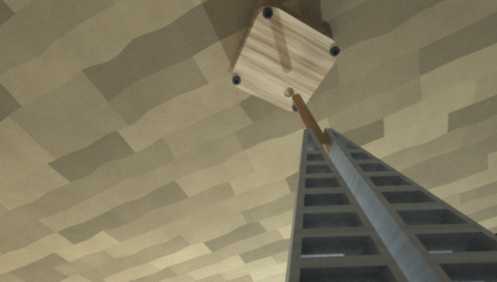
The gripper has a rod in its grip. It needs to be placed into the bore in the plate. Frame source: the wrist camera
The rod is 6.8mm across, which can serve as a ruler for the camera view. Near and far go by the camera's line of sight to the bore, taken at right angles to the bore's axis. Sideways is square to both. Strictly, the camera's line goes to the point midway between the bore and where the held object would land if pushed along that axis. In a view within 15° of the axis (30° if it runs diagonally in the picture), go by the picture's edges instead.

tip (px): [296, 97]
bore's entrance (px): [289, 91]
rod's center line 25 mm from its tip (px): [304, 112]
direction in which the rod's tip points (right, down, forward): [0.01, -0.51, 0.86]
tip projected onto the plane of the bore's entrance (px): [293, 91]

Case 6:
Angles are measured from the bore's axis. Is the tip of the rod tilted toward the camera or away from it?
away

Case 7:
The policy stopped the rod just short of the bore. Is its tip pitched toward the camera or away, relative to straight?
Its tip is pitched away from the camera.
